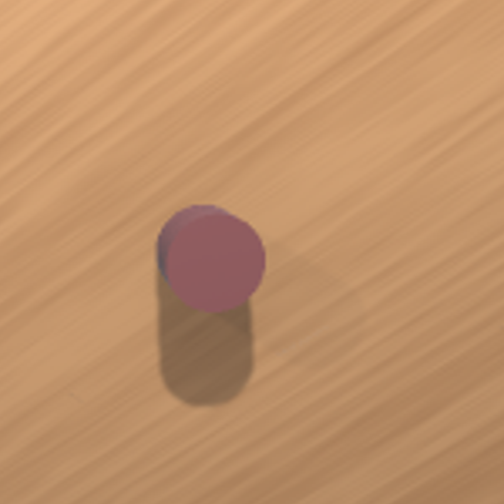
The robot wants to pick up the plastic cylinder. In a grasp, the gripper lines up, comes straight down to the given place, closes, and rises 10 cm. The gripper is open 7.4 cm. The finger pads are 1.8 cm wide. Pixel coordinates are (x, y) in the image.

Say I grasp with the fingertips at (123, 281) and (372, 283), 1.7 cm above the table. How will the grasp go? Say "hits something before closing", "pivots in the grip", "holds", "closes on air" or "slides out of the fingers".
holds
